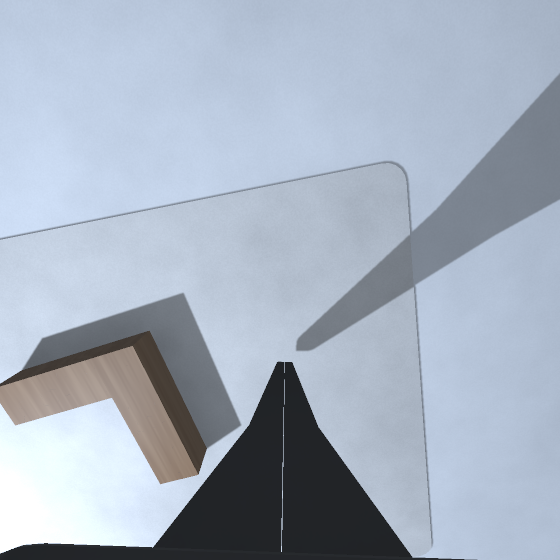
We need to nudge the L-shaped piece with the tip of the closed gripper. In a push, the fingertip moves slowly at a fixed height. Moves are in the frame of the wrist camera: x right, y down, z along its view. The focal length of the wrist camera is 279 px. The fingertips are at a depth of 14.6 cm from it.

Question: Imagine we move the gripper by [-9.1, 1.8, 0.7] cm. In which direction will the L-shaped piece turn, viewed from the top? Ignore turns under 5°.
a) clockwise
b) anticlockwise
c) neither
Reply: c

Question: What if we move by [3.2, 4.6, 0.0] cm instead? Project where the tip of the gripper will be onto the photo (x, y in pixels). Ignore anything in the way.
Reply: [346, 454]
